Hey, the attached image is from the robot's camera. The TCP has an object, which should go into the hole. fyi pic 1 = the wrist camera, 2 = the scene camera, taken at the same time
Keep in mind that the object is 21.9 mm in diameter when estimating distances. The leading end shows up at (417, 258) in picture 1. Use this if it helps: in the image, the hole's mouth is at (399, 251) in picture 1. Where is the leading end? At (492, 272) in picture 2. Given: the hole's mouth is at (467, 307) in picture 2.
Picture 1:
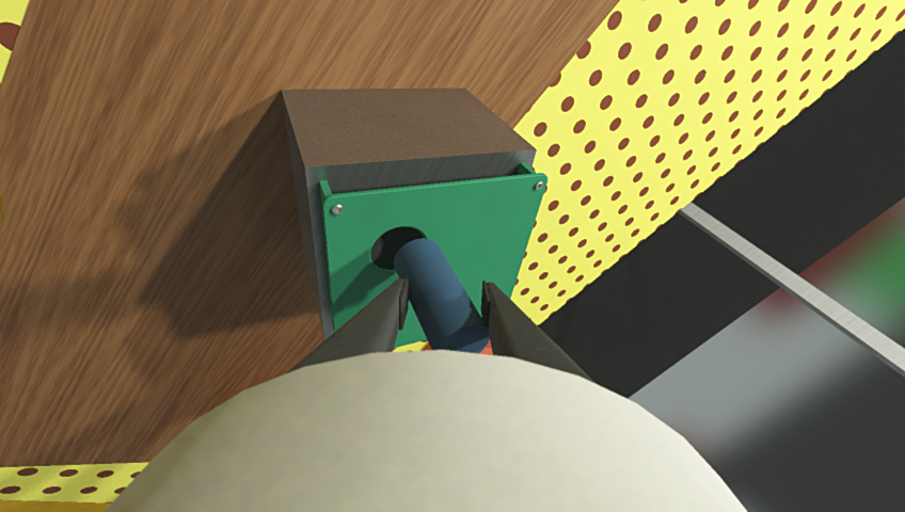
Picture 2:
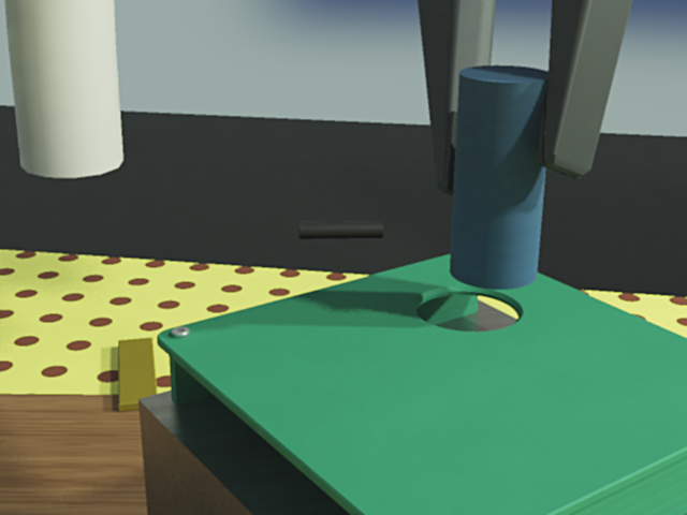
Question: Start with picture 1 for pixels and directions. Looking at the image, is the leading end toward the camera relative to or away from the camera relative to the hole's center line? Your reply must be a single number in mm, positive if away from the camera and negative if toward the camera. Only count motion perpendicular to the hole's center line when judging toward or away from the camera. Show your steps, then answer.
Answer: Picture 1: leading end at (417, 258), hole at (399, 251)
Picture 2: leading end at (492, 272), hole at (467, 307)
Let g be the gap along the axis, d the offset away from picture 1's camera, and s the offset to the right in picture 1
s ≈ 5.9 mm
In picture 1 it looks 6.3 mm out along the axis: 0.69 g + 0.72 d - 0.02 s = 6.3
In picture 2 it looks 9.3 mm out along the axis: 0.91 g - 0.37 d - 0.17 s = 9.3
Solving: g = 10.8 mm, d = -1.4 mm
So: -1.4

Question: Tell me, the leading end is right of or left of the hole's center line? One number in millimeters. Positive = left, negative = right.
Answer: -5.9
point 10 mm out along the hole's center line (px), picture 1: (405, 264)
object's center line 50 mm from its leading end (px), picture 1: (462, 344)
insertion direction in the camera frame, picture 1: [-0.39, -0.63, 0.67]
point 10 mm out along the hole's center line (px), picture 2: (469, 272)
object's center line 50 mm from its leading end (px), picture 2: (506, 76)
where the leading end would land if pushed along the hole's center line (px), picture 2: (490, 311)
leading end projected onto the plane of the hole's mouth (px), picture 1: (409, 243)
